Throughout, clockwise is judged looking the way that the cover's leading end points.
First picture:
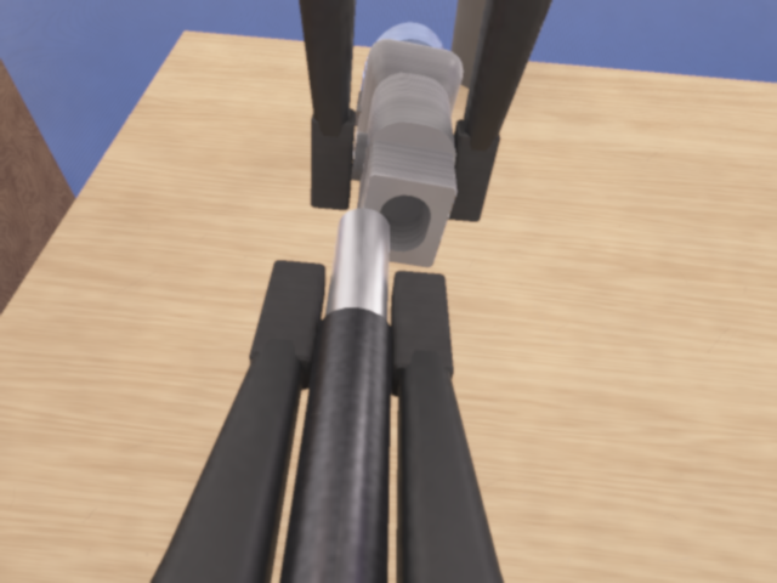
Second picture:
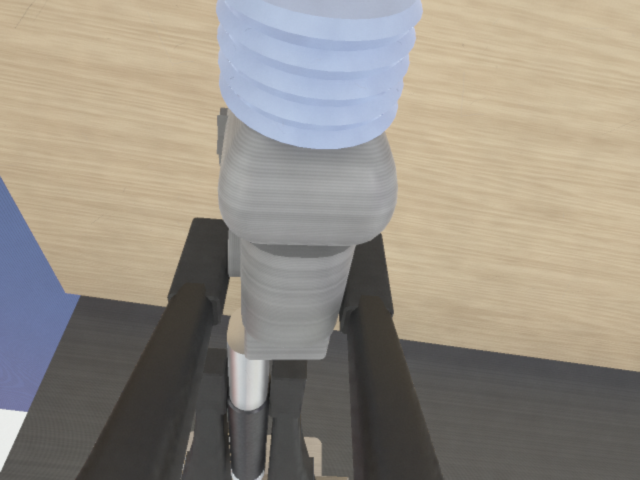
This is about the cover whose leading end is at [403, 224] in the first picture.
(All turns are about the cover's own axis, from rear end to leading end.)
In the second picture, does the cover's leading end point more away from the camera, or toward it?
Away
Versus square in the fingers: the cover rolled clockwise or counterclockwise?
Counterclockwise
